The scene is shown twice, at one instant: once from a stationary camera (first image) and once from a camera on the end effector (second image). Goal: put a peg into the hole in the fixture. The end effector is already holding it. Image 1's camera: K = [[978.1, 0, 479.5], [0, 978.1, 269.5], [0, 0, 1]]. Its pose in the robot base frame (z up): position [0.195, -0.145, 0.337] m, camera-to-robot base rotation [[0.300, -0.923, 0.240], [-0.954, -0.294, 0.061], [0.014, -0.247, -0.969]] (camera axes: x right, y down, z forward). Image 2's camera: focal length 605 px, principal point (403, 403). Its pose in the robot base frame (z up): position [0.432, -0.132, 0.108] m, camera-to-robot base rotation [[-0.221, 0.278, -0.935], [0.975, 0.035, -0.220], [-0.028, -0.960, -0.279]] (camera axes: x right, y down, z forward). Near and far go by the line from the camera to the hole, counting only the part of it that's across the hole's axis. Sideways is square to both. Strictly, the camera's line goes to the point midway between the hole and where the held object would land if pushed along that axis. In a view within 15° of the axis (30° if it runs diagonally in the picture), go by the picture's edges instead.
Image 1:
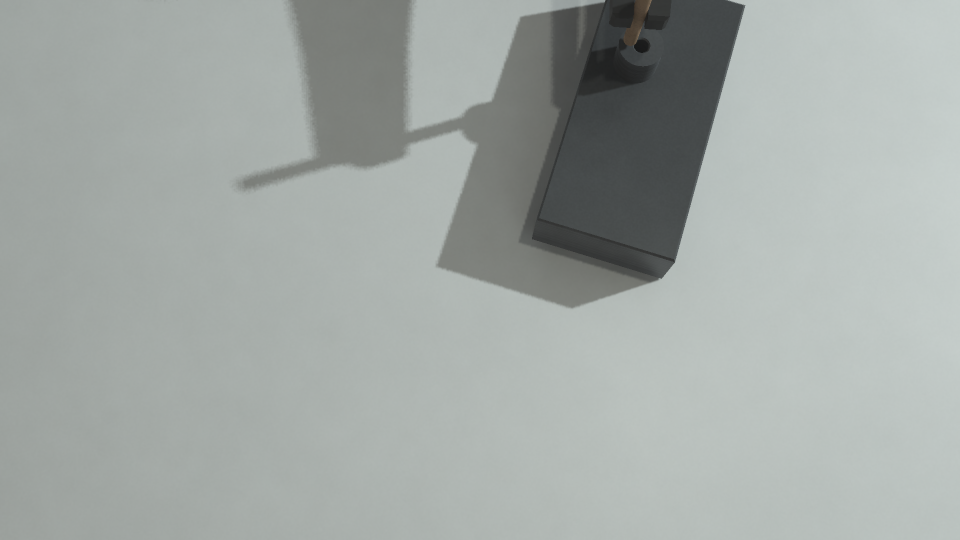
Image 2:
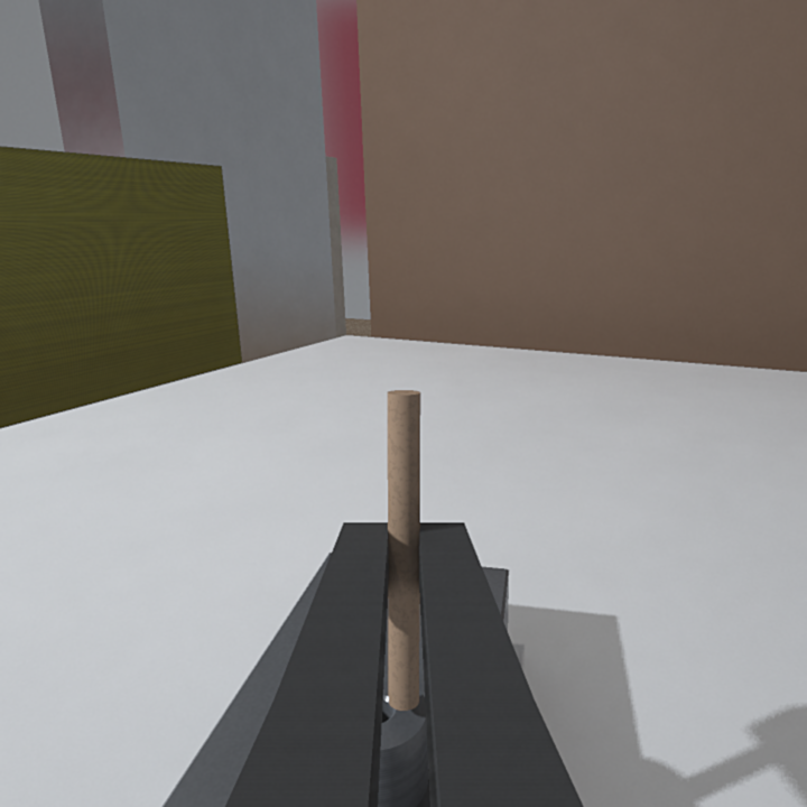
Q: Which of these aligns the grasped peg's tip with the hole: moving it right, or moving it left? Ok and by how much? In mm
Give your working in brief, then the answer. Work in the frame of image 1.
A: Bottom at (630, 39), hole at (641, 45)
Gap along the axis ≈ 2.1 mm
Pushed straight in, it lands at (629, 42)
Its miss has a component of 12.7 px left
Scale that way ≈ 2.98 px/mm
Offset = 12.7 / 2.98 = 4.3 mm
So: Right, 4.3 mm
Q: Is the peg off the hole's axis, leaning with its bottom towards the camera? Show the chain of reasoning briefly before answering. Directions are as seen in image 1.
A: If it were straight, the peg would be seen about 29° from end-on
It's seen about 23° from end-on
Its tail end leans 29 - 23 = 6° towards the camera, so its bottom points away from the camera
So: No
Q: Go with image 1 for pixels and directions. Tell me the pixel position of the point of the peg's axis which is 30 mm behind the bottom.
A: (642, 2)
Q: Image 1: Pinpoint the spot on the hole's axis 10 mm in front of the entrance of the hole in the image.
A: (646, 31)
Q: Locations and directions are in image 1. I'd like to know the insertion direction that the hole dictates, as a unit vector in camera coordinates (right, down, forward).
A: [-0.01, 0.25, 0.97]
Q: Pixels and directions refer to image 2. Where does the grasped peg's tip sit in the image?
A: (403, 700)
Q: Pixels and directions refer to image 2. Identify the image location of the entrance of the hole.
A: (376, 708)
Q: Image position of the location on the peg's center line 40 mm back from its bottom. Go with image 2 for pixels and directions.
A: (403, 439)
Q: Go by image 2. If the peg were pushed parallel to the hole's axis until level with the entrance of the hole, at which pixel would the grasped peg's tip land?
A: (404, 712)
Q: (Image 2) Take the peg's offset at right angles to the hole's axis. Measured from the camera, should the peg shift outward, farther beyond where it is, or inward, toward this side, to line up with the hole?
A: Outward
